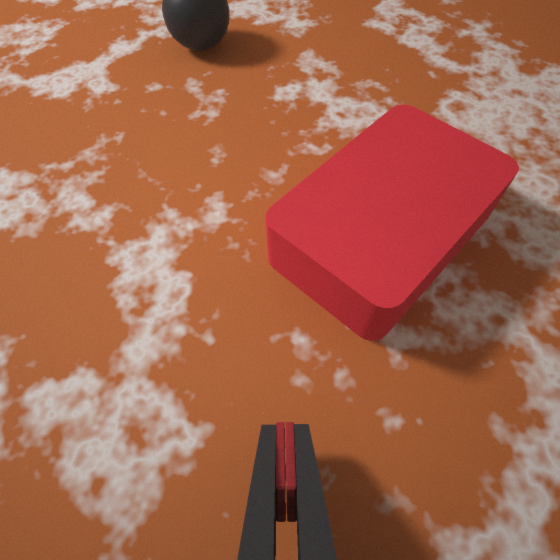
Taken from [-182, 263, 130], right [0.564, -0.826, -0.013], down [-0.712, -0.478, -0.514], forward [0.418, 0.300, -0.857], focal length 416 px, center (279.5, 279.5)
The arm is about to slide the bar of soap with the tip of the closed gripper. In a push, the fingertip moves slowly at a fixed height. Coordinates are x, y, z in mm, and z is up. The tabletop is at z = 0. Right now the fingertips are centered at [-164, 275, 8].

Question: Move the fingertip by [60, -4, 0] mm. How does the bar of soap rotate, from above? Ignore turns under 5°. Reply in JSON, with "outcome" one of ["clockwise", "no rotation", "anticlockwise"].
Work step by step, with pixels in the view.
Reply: The push goes from [285, 436] to [393, 287].
In the view, it goes mostly up.
The center of mass is at [389, 212]. Projected to the push's height, it's at [387, 219].
The push's line passes right of the center of mass.
Pushing up, right of the center of mass, turns it counterclockwise.
Answer: {"outcome": "anticlockwise"}
